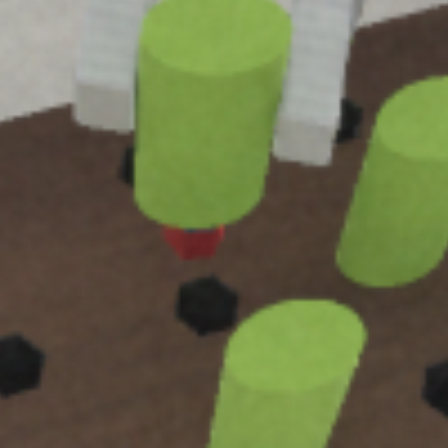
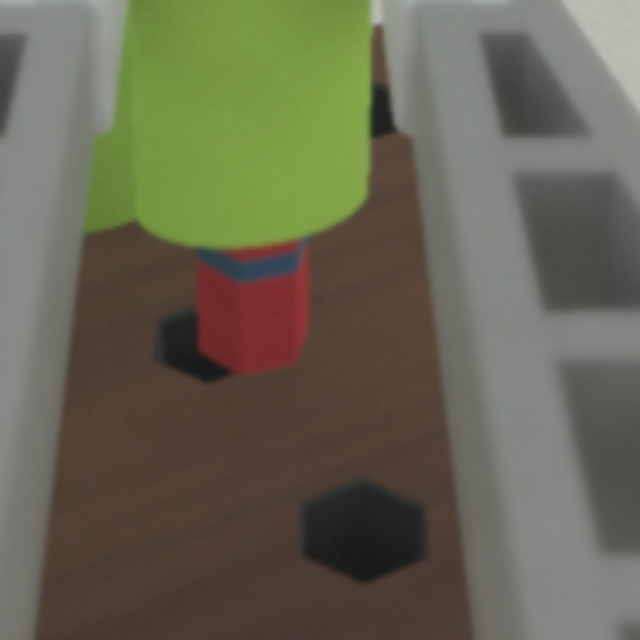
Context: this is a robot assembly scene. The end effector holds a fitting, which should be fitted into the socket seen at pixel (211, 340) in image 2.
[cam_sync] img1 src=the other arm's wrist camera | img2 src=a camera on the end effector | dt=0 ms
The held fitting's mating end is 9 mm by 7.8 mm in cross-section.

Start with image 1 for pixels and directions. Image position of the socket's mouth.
(207, 305)
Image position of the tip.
(193, 236)
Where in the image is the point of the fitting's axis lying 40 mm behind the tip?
(211, 78)
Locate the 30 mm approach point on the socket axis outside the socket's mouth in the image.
(221, 204)
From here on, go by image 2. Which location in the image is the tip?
(253, 340)
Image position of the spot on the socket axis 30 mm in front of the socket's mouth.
(208, 24)
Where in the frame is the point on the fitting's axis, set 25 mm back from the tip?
(253, 63)
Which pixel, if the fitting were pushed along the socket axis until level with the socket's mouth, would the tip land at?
(253, 403)
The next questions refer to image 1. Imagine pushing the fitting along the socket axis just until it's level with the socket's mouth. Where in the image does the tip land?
(191, 255)
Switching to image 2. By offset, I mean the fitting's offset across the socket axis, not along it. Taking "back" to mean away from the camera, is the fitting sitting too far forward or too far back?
too far forward
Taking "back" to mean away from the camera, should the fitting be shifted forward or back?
back
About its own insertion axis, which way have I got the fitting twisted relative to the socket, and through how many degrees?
Clockwise, through 10.7 degrees.
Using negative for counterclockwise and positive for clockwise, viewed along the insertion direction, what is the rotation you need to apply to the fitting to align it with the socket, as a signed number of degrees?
-10.7°
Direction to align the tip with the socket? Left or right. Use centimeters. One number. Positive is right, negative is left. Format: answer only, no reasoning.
-0.34
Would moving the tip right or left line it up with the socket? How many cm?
left, 0.34 cm
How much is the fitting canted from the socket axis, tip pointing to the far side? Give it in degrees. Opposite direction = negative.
0.0
